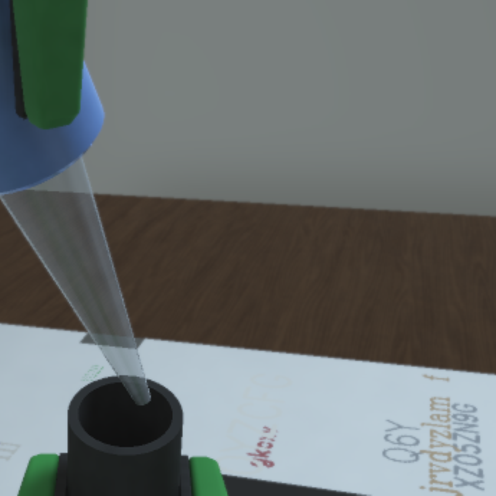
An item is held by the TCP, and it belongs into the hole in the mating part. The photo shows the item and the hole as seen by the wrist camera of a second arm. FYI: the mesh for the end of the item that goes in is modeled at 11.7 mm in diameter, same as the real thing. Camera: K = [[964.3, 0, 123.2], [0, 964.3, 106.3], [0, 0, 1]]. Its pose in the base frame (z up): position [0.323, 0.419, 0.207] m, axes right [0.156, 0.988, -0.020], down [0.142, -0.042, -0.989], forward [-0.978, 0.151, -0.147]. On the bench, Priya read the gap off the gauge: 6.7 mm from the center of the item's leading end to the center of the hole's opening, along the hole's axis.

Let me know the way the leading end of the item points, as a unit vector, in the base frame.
[-0.31, 0.35, -0.88]
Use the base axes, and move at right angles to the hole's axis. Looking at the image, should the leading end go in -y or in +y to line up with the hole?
-y
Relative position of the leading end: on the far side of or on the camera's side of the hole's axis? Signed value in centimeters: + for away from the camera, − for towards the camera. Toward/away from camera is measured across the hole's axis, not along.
-0.47
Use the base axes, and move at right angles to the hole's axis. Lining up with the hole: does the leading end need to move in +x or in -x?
-x
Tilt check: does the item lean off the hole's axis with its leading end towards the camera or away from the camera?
Away
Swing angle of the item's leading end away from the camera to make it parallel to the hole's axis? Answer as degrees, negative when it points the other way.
-8.2
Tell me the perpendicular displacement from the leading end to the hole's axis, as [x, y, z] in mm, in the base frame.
[-4.9, -1.5, 1.3]
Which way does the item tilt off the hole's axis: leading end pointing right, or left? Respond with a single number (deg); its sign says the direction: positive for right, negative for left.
19.4
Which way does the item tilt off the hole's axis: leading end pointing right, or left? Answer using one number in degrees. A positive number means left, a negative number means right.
-19.4
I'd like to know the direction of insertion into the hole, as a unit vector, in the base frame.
[-0.26, 0.00, -0.97]
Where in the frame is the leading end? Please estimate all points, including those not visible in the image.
(142, 398)
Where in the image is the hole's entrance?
(125, 413)
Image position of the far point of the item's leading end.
(142, 392)
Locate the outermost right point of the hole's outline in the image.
(172, 414)
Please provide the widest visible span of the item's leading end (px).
17
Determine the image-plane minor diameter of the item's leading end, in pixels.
12
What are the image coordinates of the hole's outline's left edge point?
(78, 411)
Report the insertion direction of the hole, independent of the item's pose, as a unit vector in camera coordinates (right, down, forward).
[-0.02, 0.92, 0.40]
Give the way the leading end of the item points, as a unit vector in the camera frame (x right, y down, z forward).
[0.32, 0.81, 0.49]
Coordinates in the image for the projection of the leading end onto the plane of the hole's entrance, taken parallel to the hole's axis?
(141, 436)
